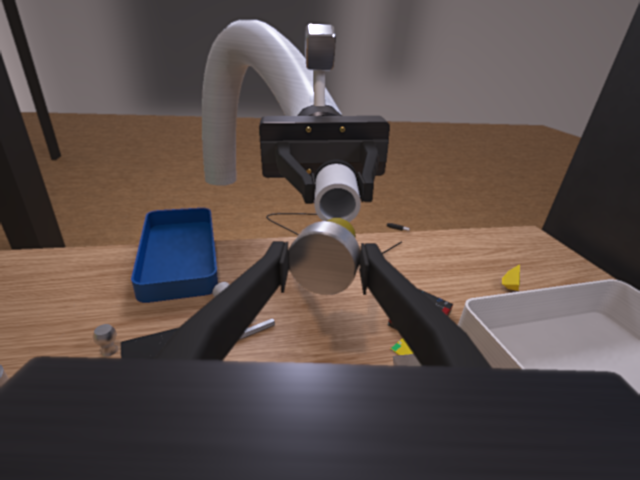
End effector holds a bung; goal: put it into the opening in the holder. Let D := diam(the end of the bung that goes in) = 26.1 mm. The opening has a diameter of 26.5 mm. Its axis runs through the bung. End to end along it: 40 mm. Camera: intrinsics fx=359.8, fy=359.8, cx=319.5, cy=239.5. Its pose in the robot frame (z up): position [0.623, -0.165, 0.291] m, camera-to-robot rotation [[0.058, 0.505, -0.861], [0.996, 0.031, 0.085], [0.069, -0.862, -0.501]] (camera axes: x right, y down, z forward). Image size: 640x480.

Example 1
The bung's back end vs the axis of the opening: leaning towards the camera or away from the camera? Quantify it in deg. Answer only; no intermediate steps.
towards, 8°
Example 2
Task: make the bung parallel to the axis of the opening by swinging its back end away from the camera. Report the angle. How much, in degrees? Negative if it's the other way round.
+8
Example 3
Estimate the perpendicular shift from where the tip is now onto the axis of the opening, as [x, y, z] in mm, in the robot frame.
[0.1, 1.5, -2.7]
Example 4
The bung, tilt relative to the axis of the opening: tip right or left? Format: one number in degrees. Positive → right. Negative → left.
+14
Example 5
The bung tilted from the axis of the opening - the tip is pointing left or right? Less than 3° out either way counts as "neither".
right
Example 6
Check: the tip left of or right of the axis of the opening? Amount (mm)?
left, 1.0 mm
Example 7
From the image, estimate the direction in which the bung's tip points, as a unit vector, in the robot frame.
[-0.94, 0.32, -0.08]
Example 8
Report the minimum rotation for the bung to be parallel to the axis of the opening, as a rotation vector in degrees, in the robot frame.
[1, 5, 15]
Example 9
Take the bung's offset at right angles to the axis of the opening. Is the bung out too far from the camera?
No
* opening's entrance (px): (337, 204)
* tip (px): (338, 234)
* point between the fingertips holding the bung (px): (324, 256)
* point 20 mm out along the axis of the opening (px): (338, 217)
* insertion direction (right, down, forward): [0.01, -0.51, 0.86]
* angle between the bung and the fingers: 14°
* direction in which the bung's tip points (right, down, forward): [0.26, -0.39, 0.88]
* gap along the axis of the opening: 47.6 mm
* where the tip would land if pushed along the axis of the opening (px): (335, 201)
